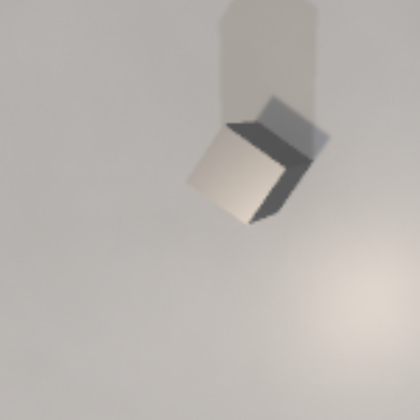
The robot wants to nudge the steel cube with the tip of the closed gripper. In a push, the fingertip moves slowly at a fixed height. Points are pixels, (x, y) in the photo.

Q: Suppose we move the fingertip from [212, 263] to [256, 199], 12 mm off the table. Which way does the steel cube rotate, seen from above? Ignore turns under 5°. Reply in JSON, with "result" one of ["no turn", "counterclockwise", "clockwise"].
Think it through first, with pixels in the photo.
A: In the photo, it goes mostly up.
The center of mass is at [252, 171].
The push's line passes right of the center of mass.
Pushing up, right of the center of mass, turns it counterclockwise.
Answer: {"result": "counterclockwise"}
